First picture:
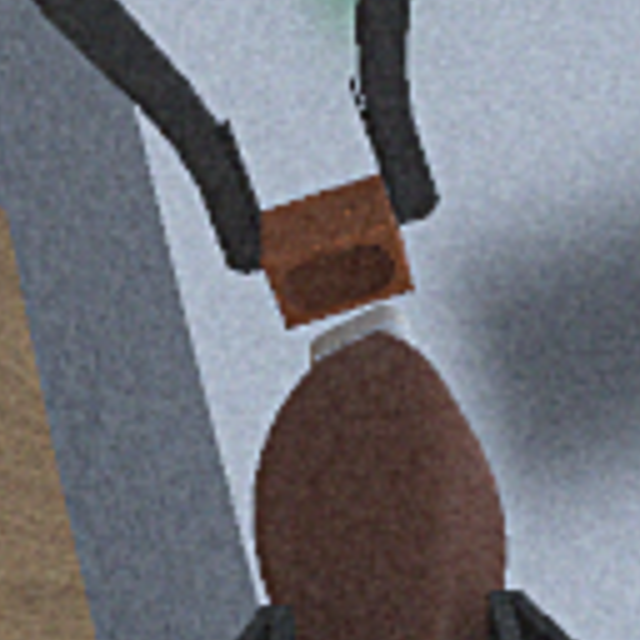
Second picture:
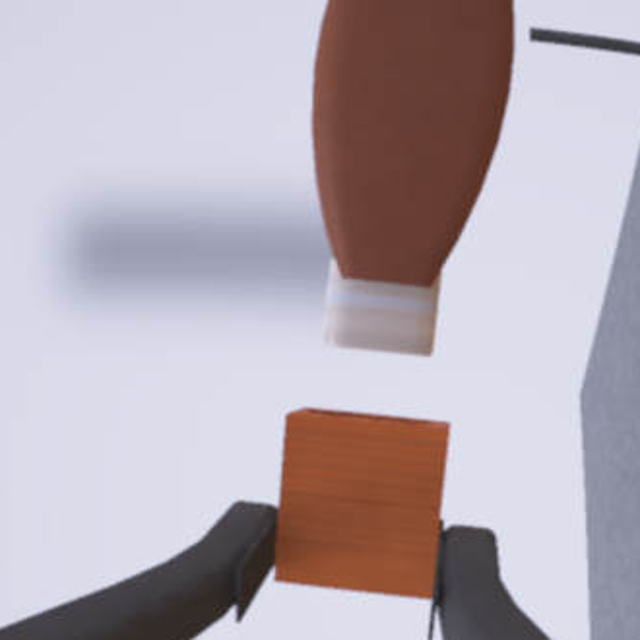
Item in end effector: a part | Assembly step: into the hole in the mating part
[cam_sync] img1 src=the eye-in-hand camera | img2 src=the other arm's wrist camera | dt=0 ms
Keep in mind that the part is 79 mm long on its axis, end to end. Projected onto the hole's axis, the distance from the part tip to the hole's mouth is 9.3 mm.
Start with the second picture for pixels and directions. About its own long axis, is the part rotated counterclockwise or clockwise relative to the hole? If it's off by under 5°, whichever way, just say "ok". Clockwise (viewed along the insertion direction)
counterclockwise
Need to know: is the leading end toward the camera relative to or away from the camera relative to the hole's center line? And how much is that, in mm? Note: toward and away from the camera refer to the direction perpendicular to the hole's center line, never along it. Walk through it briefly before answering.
The second picture: leading end at [377, 351], hole at [372, 416]
The first picture: leading end at [357, 335], hole at [338, 279]
Let g be the gap along the axis, d the offset away from the second picture's camera, and s the offset to the right in the second picture
s ≈ -0.2 mm
In the second picture it looks 9.7 mm out along the axis: 1.0 g + 0.08 d = 9.7
In the first picture it looks 9.3 mm out along the axis: 0.44 g + 0.85 d + 0.29 s = 9.3
Solving: g = 9.2 mm, d = 6.2 mm
=> away, 6.2 mm
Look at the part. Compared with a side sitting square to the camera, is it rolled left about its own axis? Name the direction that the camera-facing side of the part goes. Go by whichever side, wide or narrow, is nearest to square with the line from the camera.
no
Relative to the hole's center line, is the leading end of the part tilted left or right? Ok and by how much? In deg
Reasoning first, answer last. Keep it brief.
Leading end at [377, 351]
50 mm back along its center line: [415, 39]
If it were straight, that would be at [415, 37]
The difference has a component of 0.5 px right
At about 6.52 px/mm, that's 0.5 / 6.52 = 0.1 mm
Its tail end leans asin(0.1 / 50) = 0° that way
=> 0°
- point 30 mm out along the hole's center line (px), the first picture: [346, 371]
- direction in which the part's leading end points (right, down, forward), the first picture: [0.01, -0.42, 0.91]
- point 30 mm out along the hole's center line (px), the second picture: [394, 208]
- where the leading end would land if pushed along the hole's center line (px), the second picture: [371, 413]
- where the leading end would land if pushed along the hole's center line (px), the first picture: [354, 309]
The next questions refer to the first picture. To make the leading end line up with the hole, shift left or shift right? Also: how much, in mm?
left, 2.1 mm
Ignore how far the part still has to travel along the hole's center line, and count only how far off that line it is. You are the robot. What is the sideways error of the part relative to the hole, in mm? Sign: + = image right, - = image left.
+2.1 mm
